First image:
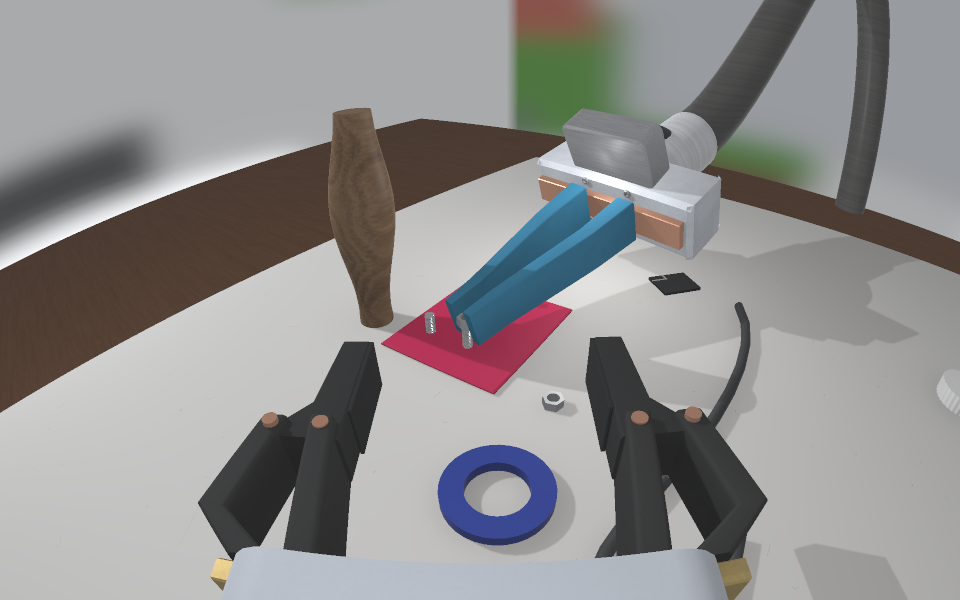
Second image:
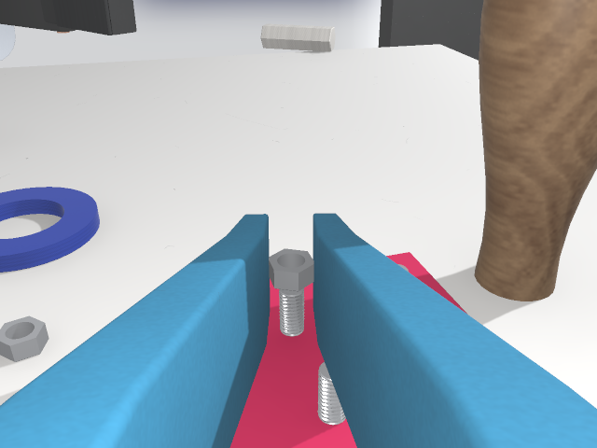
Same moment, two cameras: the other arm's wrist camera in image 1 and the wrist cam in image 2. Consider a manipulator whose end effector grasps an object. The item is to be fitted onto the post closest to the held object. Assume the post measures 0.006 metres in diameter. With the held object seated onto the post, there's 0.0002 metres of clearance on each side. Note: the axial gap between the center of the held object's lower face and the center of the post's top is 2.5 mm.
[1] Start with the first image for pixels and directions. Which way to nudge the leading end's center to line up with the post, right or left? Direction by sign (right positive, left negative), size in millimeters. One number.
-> 0.1

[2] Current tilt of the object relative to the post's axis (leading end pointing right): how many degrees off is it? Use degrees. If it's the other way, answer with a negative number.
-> 0
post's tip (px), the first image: (467, 328)
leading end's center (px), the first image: (466, 324)
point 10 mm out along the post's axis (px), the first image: (466, 313)
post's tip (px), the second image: (291, 288)
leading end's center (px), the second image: (291, 279)
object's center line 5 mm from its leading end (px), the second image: (291, 260)
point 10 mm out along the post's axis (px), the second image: (291, 251)
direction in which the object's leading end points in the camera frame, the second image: [0.00, 0.88, 0.47]
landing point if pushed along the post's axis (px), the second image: (291, 288)
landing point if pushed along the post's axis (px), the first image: (466, 328)
